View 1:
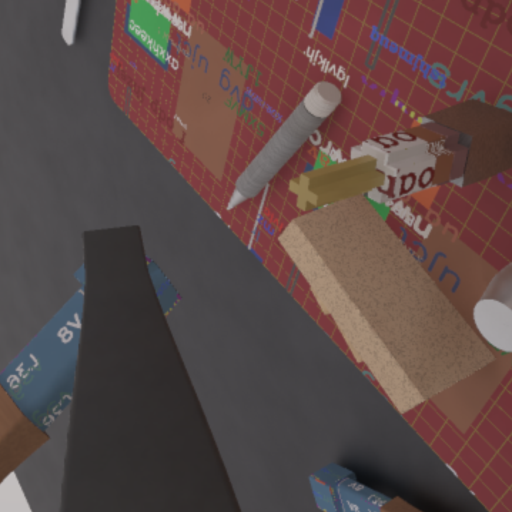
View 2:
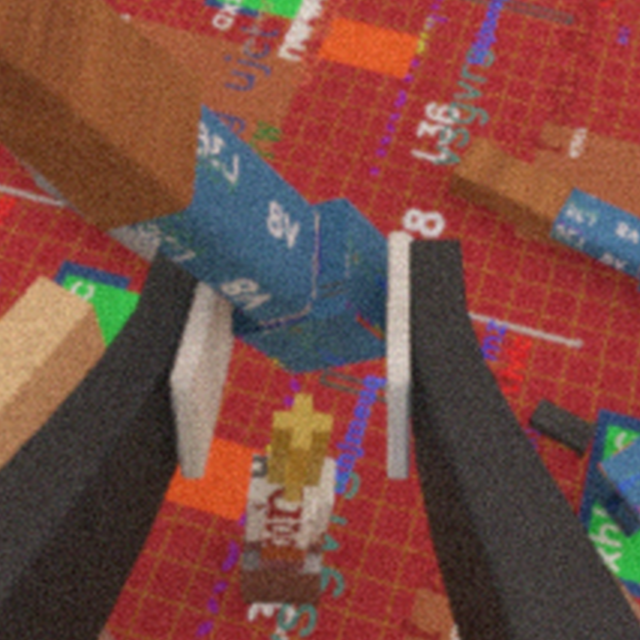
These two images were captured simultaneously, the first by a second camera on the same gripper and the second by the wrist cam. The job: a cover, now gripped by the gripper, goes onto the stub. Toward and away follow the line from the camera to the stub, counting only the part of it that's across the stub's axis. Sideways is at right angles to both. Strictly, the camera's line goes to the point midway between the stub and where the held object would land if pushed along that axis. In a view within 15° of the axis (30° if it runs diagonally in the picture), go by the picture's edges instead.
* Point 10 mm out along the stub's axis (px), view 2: (306, 398)
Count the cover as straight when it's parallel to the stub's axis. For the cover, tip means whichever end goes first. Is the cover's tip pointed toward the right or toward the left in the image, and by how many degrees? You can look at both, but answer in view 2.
Toward the right, 33°
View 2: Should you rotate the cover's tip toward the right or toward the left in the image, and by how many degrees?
Toward the left, 33°
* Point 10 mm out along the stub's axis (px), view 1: (277, 200)
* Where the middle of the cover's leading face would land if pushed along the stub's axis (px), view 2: (308, 481)
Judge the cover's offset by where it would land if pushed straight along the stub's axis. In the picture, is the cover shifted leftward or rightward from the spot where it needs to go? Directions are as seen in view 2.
It's shifted rightward.
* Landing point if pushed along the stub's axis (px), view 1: (334, 205)
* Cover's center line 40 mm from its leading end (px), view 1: (34, 387)
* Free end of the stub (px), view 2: (302, 421)
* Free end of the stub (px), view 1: (302, 192)
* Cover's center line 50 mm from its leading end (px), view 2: (123, 129)
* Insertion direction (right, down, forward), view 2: [-0.14, 0.57, 0.81]
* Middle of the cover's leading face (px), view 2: (343, 310)
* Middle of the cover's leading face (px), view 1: (147, 264)
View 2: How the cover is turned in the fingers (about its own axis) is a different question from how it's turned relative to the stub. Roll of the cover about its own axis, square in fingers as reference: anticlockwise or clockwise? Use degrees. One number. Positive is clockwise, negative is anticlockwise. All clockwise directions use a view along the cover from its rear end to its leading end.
0
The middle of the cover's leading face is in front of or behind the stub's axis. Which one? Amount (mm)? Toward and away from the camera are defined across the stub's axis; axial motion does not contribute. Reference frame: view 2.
In front, 11.9 mm
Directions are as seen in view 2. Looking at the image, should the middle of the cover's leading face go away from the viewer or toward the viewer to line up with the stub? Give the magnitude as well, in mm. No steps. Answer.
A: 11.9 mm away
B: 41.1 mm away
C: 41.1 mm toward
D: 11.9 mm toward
A
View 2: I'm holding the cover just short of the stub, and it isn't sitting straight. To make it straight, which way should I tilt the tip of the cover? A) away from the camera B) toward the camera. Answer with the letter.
B
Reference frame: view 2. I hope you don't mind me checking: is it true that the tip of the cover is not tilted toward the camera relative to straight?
Yes
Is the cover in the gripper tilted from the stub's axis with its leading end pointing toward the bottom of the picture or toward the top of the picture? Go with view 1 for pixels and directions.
Up
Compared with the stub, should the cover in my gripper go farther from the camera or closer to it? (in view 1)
It should go farther from the camera.
